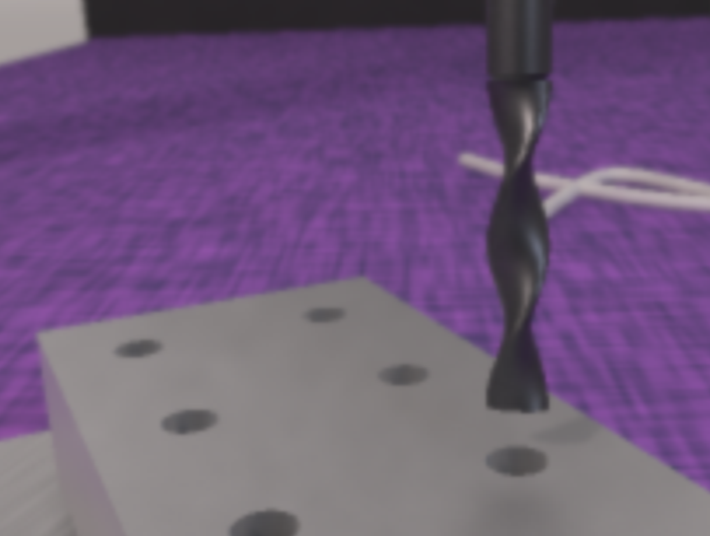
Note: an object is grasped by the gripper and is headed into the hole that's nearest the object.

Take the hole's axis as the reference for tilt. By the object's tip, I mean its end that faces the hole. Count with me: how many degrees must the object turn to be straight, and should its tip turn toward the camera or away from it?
7 degrees, away from the camera.
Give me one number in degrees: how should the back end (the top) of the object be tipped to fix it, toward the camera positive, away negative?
+7°
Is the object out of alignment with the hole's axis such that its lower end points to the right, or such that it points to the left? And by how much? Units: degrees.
Left, 1 deg
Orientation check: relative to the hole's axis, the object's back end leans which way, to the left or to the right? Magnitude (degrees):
Right, 1 deg
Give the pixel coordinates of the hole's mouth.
(517, 460)
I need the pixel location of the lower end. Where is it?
(516, 408)
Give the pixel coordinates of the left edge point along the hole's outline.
(485, 460)
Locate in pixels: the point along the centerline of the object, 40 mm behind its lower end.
(519, 77)
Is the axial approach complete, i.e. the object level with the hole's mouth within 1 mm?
No
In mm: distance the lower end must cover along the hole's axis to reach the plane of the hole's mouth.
6.8 mm
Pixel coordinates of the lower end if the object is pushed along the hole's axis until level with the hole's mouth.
(517, 458)
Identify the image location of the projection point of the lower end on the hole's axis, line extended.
(516, 410)
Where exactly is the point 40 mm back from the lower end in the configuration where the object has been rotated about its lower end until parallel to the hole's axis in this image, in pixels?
(514, 79)
